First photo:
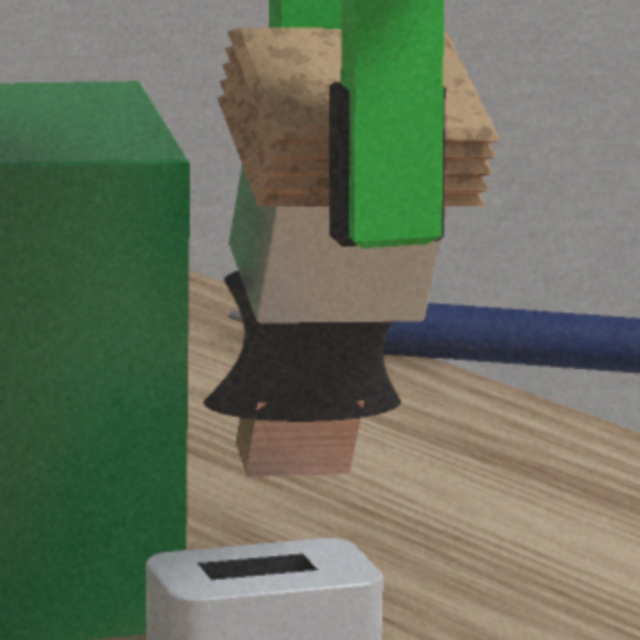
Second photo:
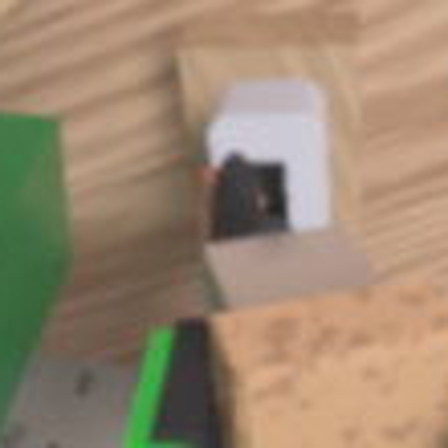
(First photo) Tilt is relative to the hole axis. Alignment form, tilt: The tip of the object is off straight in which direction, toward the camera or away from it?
The tip is off straight by 18.9° away from the camera.
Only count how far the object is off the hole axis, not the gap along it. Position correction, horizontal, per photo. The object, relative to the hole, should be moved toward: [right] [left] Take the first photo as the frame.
Left
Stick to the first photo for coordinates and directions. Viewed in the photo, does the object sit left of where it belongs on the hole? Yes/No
No
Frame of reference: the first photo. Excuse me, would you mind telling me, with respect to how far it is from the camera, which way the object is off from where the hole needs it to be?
Too far from the camera
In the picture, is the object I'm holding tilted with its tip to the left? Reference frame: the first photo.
Yes
